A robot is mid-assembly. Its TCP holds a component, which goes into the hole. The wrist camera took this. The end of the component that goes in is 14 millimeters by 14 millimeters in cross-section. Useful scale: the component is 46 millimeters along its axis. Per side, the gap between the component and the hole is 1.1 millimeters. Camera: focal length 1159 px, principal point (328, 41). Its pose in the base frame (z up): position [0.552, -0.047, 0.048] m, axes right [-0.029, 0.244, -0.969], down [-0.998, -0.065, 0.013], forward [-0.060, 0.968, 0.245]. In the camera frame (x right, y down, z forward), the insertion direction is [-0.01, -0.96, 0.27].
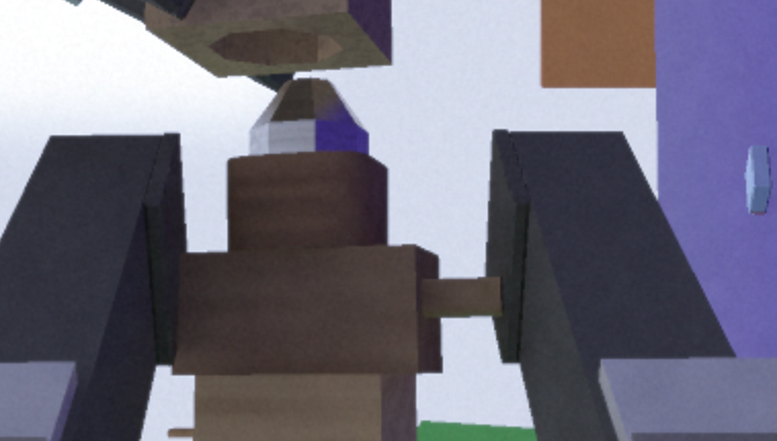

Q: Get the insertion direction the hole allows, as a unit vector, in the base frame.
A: [0.94, 0.33, 0.06]
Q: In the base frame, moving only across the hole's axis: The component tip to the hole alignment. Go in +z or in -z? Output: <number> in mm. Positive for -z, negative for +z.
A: -4
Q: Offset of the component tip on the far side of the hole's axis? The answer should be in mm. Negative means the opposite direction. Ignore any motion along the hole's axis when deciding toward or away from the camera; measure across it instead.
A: 1
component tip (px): (309, 83)
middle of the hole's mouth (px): (275, 48)
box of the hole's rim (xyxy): [210, 29, 341, 64]
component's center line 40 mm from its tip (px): (309, 413)
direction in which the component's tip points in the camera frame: [-0.01, -0.96, 0.27]
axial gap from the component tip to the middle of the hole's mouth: 4 mm
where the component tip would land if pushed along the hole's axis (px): (309, 50)
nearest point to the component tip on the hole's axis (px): (275, 81)
